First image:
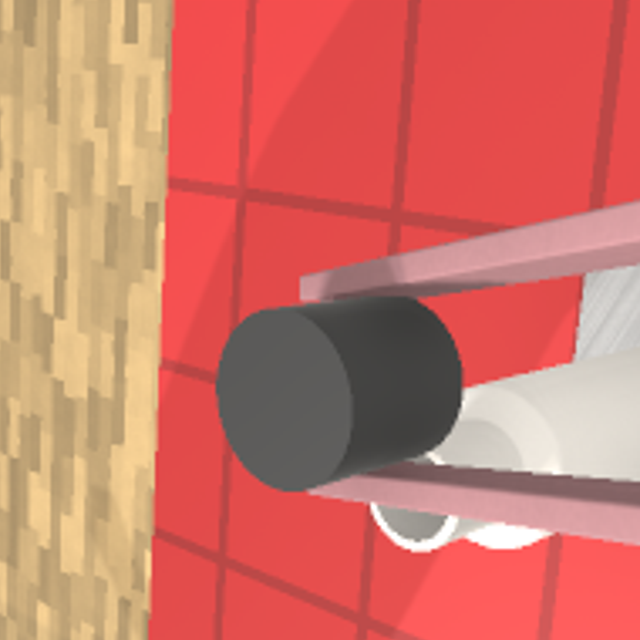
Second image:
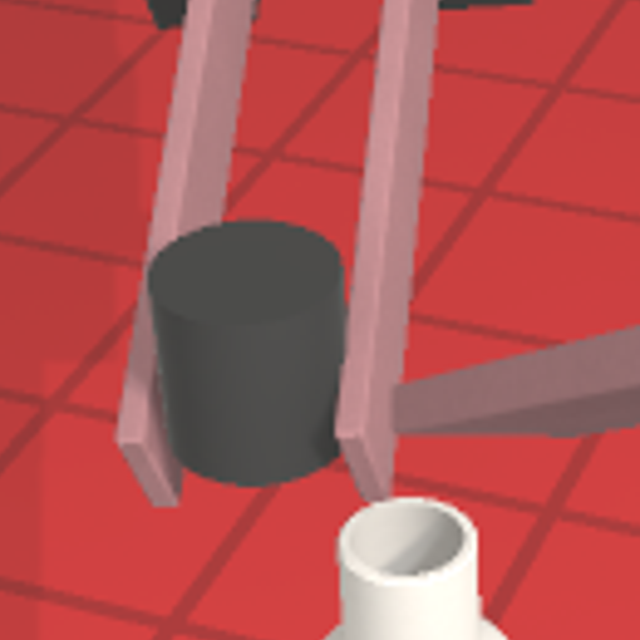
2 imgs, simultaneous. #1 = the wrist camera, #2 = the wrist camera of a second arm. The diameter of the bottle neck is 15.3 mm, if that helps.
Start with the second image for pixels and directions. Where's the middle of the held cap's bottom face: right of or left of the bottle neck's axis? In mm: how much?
left, 15.0 mm
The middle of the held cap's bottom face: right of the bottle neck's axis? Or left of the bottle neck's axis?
left
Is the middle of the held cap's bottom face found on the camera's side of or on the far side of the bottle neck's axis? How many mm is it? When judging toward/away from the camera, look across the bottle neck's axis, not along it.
far side, 9.8 mm
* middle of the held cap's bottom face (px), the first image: x=396, y=376
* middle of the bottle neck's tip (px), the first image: x=410, y=495
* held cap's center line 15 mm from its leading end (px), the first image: x=314, y=393
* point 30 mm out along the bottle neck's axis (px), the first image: x=251, y=549
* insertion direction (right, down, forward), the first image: [0.65, -0.12, 0.75]
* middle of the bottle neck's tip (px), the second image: x=407, y=538
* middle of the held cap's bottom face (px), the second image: x=261, y=431
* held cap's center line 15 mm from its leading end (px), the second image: x=249, y=316
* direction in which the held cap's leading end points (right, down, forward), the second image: [0.02, 0.76, 0.65]
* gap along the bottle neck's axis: 8.6 mm
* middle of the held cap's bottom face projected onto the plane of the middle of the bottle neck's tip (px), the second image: x=267, y=493
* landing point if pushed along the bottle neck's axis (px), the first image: x=437, y=368
